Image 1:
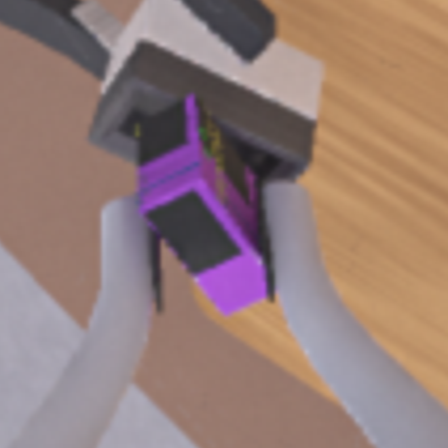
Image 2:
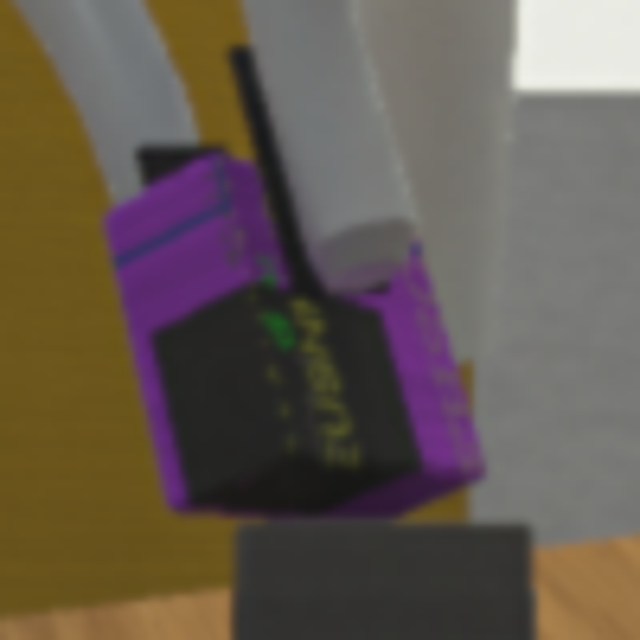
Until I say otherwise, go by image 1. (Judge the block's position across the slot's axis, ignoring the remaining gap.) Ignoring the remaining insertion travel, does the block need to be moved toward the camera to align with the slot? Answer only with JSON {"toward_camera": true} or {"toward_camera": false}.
{"toward_camera": false}
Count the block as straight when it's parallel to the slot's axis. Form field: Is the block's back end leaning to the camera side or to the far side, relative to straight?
The back end leans 13.3° to the camera side.
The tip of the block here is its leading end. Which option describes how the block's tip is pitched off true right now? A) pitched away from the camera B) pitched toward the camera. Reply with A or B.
A
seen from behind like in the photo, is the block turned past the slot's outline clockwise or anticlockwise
clockwise
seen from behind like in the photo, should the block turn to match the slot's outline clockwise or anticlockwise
anticlockwise
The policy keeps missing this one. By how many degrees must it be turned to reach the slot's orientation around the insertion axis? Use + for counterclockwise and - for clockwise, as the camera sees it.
32.7°
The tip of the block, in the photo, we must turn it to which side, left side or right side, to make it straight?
right
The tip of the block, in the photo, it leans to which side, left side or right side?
left
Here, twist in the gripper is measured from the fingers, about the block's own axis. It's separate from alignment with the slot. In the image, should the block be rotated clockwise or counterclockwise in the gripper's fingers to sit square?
clockwise
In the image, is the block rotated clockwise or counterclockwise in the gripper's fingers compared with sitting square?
counterclockwise
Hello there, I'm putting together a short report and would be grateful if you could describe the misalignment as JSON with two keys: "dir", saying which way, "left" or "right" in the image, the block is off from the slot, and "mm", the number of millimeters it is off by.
{"dir": "right", "mm": 1.5}
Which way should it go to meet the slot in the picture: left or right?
Left
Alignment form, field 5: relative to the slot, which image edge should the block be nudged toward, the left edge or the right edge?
Left edge
